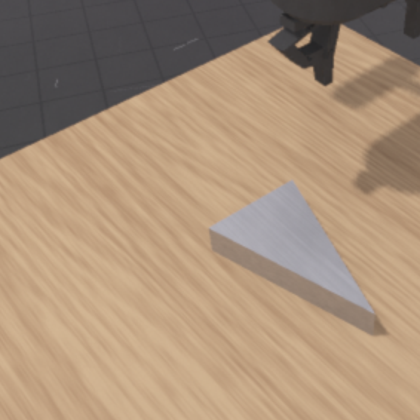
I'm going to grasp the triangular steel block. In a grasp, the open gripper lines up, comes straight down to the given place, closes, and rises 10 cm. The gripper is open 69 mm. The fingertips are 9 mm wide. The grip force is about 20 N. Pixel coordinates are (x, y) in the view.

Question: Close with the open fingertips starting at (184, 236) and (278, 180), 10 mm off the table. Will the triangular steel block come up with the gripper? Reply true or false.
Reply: false
